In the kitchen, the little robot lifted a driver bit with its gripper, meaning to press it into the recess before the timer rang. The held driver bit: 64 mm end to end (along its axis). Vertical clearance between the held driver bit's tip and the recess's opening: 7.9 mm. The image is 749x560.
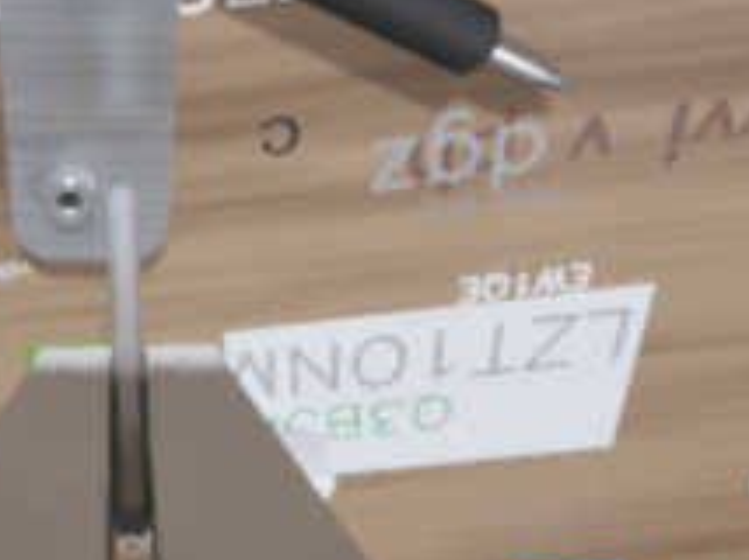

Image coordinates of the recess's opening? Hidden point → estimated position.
(69, 203)
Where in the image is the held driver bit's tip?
(122, 196)
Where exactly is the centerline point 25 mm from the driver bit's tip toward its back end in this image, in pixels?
(125, 287)
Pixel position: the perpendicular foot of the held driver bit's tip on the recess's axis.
(67, 231)
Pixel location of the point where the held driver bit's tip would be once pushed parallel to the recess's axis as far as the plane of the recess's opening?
(121, 168)
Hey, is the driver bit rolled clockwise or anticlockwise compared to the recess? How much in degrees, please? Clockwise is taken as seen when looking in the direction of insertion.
Can't tell exactly from this view: probably between 3° clockwise and 35° anticlockwise. I'd look again from closer, or from another side.
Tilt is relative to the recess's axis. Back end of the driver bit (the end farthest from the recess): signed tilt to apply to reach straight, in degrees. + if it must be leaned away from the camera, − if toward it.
6°
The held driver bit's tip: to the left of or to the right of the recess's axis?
right
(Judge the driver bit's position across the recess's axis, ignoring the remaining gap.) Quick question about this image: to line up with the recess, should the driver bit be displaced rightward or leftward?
It should be displaced leftward.
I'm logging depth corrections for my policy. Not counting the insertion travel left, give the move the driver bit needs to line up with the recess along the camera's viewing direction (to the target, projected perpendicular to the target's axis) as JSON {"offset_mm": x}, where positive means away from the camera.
{"offset_mm": 6}
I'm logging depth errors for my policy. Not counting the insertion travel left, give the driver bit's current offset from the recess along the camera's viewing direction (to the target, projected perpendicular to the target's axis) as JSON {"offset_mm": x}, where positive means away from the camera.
{"offset_mm": -6}
